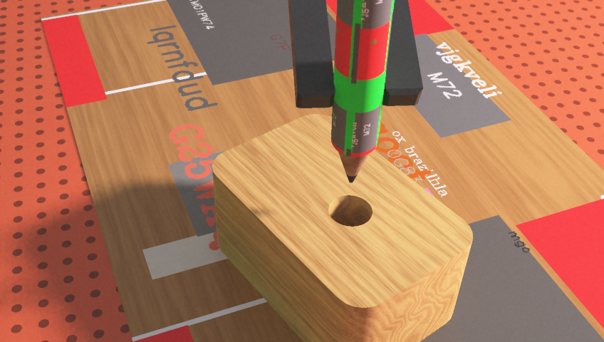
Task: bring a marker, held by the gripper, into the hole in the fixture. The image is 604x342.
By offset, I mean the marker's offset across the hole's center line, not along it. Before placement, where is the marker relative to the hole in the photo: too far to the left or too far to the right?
It's too far to the left.
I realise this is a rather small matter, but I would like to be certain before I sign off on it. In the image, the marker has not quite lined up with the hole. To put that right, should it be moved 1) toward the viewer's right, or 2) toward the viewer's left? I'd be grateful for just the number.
1
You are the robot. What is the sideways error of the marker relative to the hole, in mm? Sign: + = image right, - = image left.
-1 mm
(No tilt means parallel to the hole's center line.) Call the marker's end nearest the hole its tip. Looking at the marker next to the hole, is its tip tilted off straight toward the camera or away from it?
Its tip is tilted off away from the camera.
